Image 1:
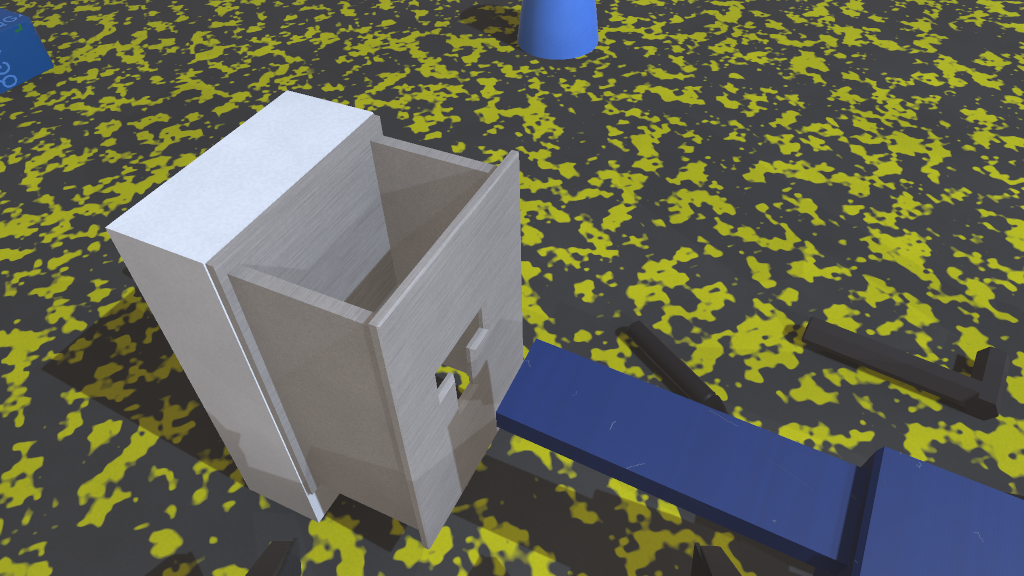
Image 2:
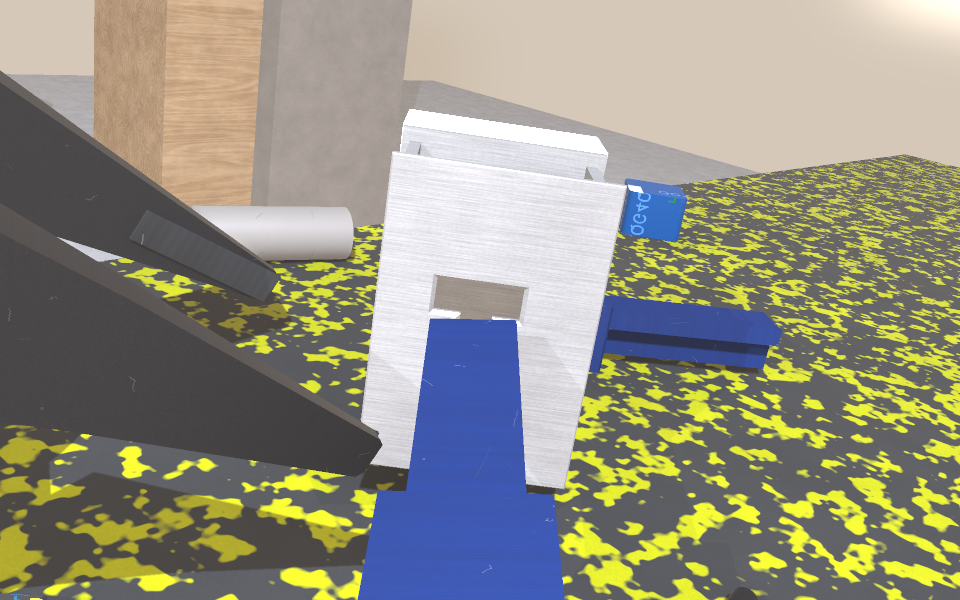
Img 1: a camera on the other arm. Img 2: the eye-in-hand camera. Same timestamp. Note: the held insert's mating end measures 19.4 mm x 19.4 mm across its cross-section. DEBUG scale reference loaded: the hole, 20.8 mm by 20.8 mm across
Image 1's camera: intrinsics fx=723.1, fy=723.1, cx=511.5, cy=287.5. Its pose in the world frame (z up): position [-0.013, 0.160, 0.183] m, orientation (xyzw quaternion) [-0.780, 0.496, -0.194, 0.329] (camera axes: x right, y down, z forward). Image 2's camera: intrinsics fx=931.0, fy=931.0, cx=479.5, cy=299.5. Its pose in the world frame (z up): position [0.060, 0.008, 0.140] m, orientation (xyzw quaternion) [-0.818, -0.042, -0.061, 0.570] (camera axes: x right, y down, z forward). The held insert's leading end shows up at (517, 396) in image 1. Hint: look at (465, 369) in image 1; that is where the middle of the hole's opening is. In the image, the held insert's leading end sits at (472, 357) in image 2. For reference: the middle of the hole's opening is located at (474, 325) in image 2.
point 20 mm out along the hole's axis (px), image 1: (549, 400)
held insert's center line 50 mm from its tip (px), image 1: (743, 492)
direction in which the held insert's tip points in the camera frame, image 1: [-0.90, -0.34, 0.27]
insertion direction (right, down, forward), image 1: [-0.90, -0.29, 0.32]
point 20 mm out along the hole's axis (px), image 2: (474, 359)
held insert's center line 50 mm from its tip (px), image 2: (467, 488)
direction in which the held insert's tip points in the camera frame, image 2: [0.01, -0.41, 0.91]
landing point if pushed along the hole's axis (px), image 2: (472, 336)
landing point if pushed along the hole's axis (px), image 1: (466, 377)
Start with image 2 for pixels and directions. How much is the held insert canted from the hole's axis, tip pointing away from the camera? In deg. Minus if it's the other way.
-4
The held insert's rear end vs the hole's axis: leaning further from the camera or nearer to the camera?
further
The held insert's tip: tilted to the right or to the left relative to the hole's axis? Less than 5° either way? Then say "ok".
ok
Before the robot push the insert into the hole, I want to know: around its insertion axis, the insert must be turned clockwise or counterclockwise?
Clockwise
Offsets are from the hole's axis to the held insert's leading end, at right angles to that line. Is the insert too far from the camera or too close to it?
Too far from the camera, by 3 mm.
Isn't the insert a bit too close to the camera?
No
